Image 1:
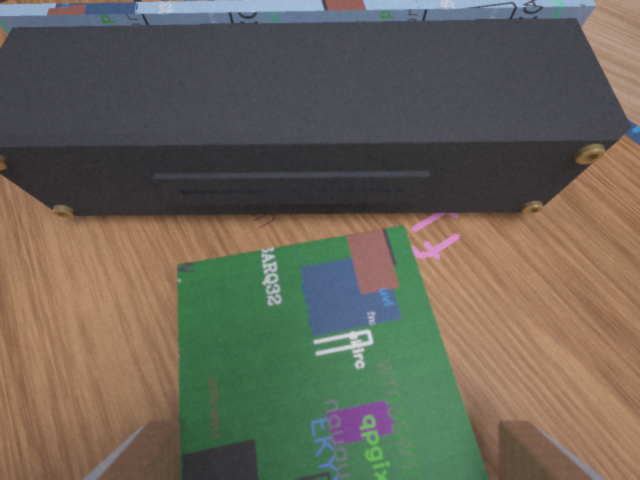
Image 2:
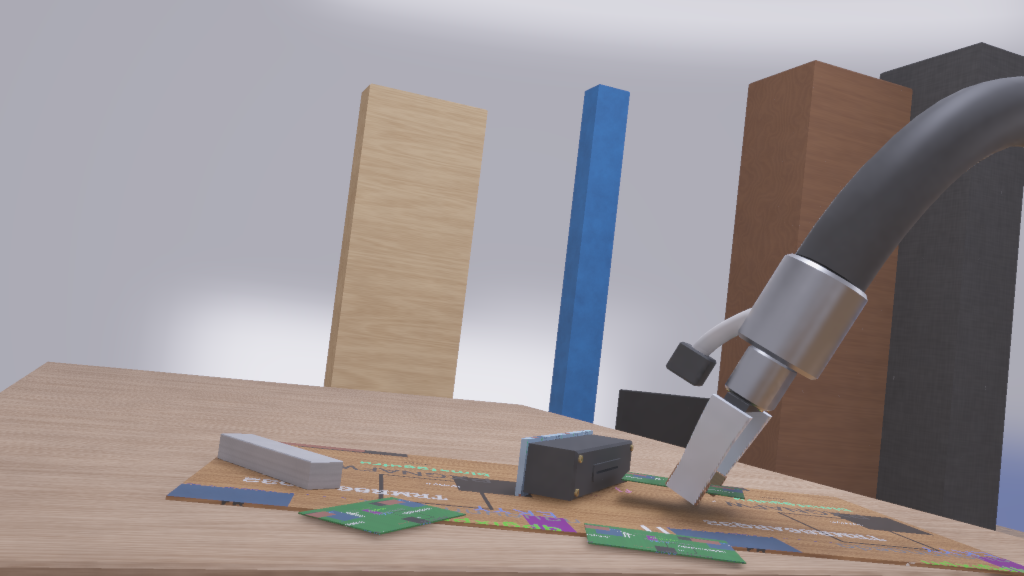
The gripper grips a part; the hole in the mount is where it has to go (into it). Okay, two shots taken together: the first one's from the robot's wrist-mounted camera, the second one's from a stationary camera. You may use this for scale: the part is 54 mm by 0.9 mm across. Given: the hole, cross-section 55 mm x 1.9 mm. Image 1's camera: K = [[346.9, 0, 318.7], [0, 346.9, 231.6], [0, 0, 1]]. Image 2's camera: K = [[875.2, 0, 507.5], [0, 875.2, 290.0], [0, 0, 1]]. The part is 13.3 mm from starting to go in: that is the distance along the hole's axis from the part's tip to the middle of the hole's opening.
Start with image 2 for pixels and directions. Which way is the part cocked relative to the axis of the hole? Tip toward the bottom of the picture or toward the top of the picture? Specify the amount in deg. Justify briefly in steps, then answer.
Tip at (624, 475)
50 mm back along its center line: (692, 486)
If it were straight, that would be at (691, 487)
The difference has a component of 1.3 px toward the top of the picture
At about 1.4 px/mm, that's 1.3 / 1.4 = 0.9 mm
Its tail end leans asin(0.9 / 50) = 1° that way, so its tip points toward the bottom of the picture
So: 1° down
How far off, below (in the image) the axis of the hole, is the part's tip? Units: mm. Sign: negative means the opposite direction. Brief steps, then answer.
Tip at (624, 475), hole at (607, 469)
Gap along the axis ≈ 13.3 mm
Pushed straight in, it lands at (607, 472)
Its miss has a component of 2.8 px toward the bottom of the picture
Scale that way ≈ 1.36 px/mm
Offset = 2.8 / 1.36 = 2.1 mm
So: 2.1
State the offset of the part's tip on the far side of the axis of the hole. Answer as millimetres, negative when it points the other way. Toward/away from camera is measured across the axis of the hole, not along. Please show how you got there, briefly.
Image 2: tip at (624, 475), hole at (607, 469)
Image 1: tip at (293, 244), hole at (292, 191)
Let g be the gap along the axis, d the offset away from image 2's camera, and s the offset downward in image 2
s ≈ 2.1 mm
In image 2 it looks 13.0 mm out along the axis: 0.96 g + 0.28 d = 13.0
In image 1 it looks 0.8 mm across the axis (right is positive): 1.0 d - 0.02 s = 0.8
Solving: g = 13.3 mm, d = 0.8 mm
So: 0.8
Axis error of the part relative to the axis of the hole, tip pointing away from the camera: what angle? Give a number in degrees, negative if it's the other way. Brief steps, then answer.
If it were straight, the part would be seen about 75° from end-on
It's seen about 86° from end-on
Its tail end leans 86 - 75 = 11° further from the camera, so its tip points nearer to the camera
So: -11
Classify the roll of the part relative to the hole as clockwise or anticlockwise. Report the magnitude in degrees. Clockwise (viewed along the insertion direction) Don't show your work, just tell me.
1° clockwise
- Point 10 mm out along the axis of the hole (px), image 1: (290, 227)
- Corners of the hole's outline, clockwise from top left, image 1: (182, 190), (402, 188), (401, 192), (185, 194)
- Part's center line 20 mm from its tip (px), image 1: (308, 329)
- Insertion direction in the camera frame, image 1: [0.00, -0.90, 0.43]
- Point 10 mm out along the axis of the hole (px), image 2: (620, 472)
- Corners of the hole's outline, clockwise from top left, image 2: (596, 471), (618, 465), (617, 468), (596, 474)
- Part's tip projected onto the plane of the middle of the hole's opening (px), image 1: (295, 196)
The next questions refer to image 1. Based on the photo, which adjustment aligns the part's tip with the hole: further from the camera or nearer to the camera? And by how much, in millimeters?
2.1 mm nearer
